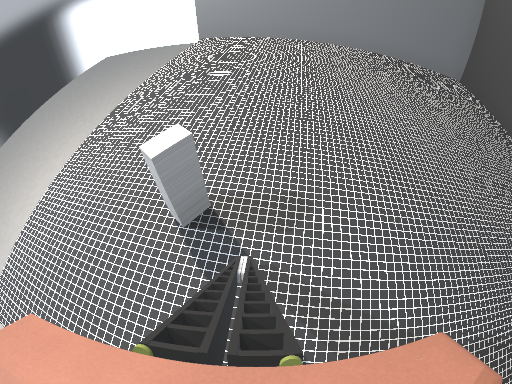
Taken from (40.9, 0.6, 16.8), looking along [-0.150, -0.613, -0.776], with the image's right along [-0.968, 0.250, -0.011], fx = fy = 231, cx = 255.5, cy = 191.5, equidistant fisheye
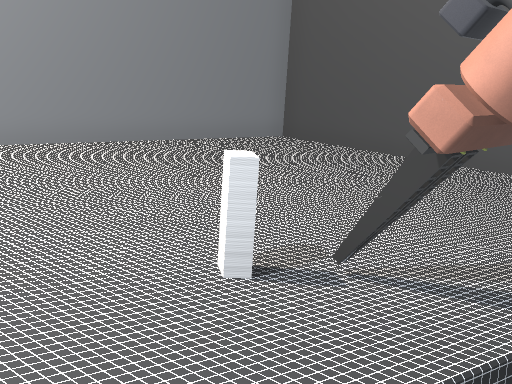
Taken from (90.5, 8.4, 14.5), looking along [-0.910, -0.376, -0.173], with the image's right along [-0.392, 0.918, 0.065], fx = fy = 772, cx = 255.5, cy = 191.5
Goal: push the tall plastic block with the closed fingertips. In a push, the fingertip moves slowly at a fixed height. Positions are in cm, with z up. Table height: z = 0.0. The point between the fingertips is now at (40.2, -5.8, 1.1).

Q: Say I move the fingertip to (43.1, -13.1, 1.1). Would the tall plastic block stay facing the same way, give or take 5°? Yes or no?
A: No

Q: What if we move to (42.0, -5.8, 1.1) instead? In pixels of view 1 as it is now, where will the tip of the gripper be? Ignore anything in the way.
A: (220, 265)

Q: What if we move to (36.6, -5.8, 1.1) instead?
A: (291, 248)
